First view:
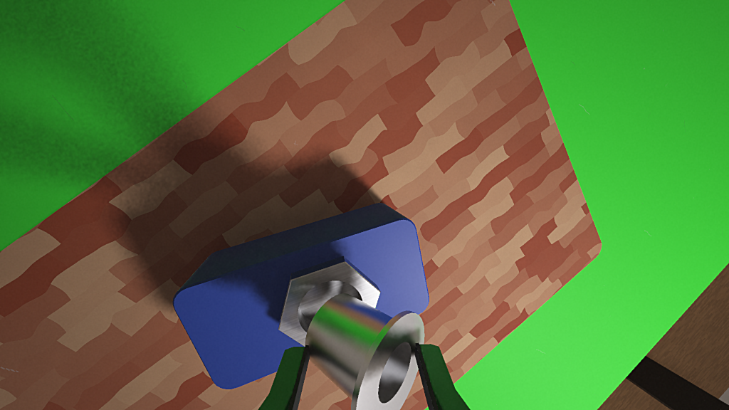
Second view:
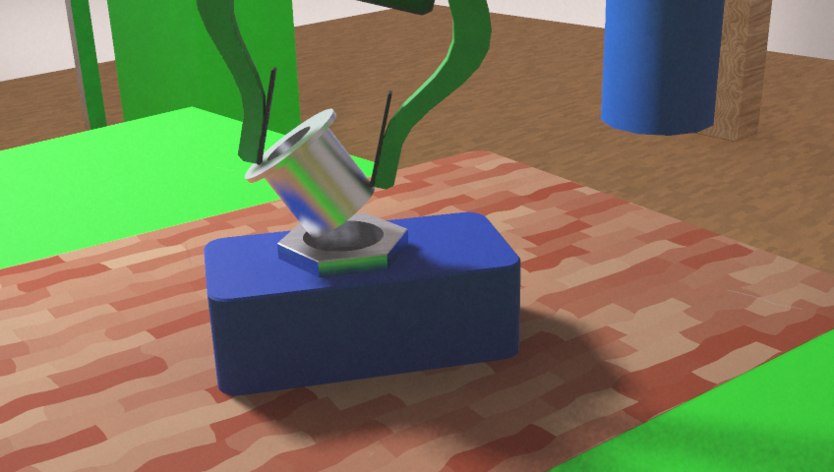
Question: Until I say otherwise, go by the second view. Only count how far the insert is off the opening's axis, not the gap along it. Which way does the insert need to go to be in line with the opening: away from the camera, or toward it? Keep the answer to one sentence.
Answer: It needs to go toward the camera.

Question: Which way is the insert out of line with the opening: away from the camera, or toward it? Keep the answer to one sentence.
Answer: It is out of line away from the camera.

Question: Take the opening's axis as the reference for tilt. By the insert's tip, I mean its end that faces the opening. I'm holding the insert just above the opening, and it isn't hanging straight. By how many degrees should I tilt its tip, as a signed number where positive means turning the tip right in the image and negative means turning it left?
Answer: -34°

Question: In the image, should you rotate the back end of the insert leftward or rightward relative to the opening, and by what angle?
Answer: Rightward, 34°

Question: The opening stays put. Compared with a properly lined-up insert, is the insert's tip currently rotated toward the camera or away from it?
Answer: The tip is rotated 4° toward the camera.

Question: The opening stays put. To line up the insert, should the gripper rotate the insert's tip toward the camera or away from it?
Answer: Rotate the tip 4° away from the camera.
